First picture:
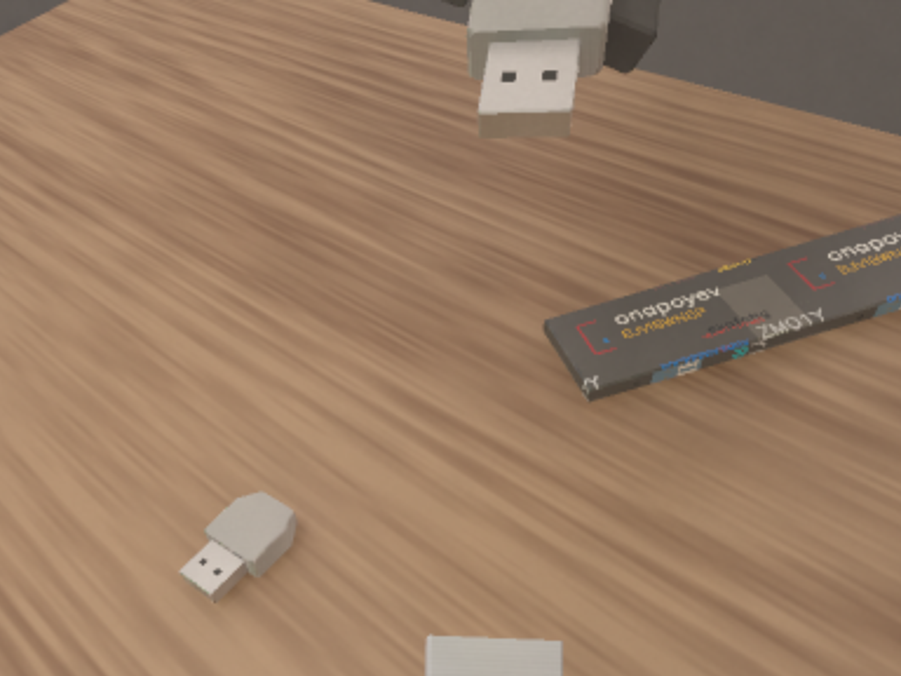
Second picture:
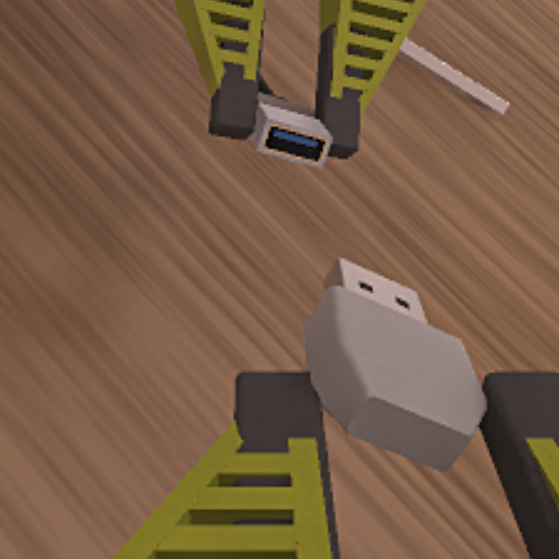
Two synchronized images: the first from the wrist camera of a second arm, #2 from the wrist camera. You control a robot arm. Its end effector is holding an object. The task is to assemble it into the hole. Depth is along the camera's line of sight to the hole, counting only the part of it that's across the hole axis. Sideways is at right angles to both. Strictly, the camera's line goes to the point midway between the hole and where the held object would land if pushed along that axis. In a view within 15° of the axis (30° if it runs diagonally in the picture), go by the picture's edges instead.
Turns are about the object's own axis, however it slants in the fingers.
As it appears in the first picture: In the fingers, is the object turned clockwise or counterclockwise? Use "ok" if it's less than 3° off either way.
counterclockwise
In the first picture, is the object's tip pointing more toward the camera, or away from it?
toward
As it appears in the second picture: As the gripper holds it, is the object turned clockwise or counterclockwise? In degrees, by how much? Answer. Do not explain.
26° clockwise
